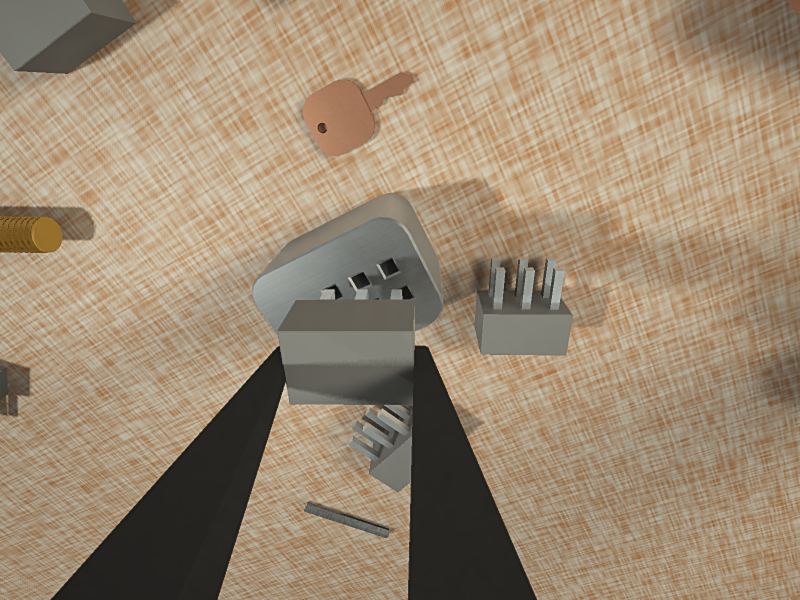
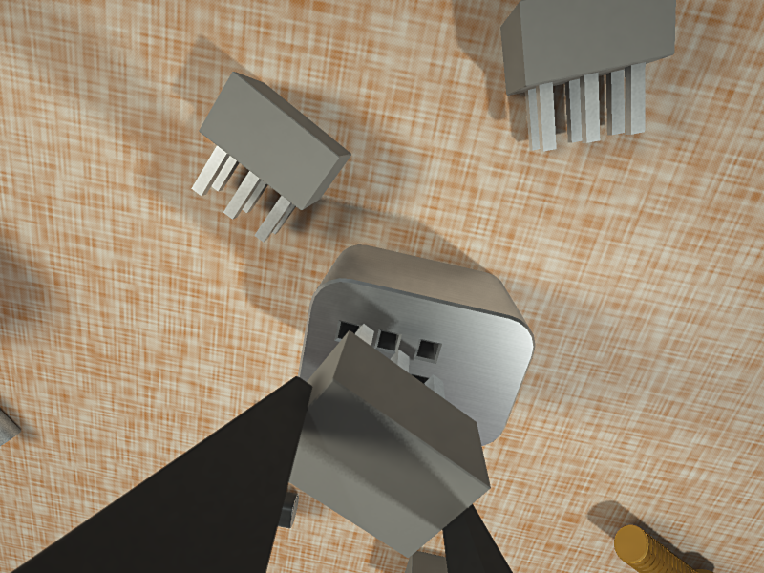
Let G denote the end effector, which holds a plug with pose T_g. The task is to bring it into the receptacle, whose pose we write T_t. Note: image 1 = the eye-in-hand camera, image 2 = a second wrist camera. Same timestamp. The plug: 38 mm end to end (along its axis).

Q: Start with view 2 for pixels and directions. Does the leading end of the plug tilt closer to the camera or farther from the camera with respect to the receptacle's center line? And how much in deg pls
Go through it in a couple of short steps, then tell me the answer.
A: If it were straight, the plug would be seen about 31° from end-on
It's seen about 31° from end-on
Its tail end leans 31 - 31 = 0°
Answer: 0 degrees
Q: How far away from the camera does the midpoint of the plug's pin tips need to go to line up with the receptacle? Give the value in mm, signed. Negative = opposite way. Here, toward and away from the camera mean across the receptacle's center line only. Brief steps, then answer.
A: View 2: leading end at (386, 372), receptacle at (383, 359)
View 1: leading end at (364, 309), receptacle at (368, 294)
Let g be the gap along the axis, d the offset away from view 2's camera, and s the offset to the right in view 2
s ≈ 1.3 mm
In view 2 it looks 3.3 mm out along the axis: 0.5 g + 0.87 d - 0.01 s = 3.3
In view 1 it looks 5.4 mm out along the axis: 0.44 g - 0.61 d + 0.67 s = 5.4
Solving: g = 8.7 mm, d = -1.2 mm
Answer: 1.2
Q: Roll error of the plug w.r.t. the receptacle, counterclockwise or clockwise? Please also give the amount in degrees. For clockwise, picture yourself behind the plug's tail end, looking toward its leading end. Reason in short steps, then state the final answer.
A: Across its leading end, its midline runs from (346, 343) to (425, 399)
Matched to the receptacle, that would run from (337, 361) to (435, 383)
So it's rolled about 25° clockwise
Answer: Clockwise, 25 degrees
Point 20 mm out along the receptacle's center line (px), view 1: (361, 319)
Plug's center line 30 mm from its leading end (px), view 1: (352, 354)
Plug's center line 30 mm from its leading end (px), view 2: (377, 447)
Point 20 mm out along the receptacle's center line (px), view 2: (377, 399)
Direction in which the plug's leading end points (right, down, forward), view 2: [0.08, -0.33, 0.94]
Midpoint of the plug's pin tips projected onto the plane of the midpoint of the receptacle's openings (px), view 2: (388, 356)
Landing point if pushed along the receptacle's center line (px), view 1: (367, 298)
